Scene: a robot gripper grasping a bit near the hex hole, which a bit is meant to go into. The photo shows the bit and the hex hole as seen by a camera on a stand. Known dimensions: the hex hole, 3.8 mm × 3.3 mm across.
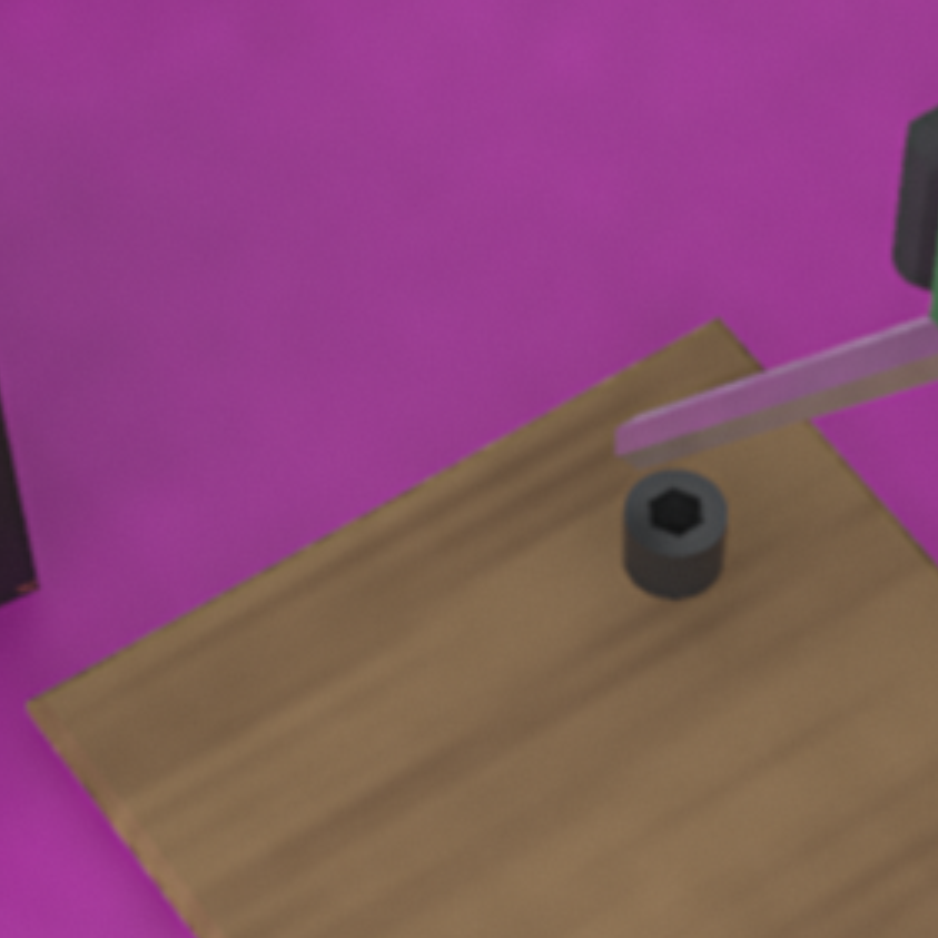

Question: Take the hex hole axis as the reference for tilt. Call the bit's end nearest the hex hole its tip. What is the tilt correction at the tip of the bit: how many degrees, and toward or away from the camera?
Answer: 28° toward the camera
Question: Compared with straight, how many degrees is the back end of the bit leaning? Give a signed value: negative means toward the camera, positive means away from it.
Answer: -28°
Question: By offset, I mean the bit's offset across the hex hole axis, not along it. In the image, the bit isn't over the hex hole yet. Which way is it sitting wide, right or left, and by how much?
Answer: Left, 2.5 mm
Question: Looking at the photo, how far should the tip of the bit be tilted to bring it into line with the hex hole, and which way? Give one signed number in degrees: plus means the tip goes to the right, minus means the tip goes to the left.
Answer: 18°
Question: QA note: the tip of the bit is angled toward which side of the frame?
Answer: Left
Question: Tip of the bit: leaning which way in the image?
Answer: Left
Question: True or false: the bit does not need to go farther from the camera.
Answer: True
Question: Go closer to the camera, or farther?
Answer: Closer.
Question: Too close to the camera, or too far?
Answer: Too far.
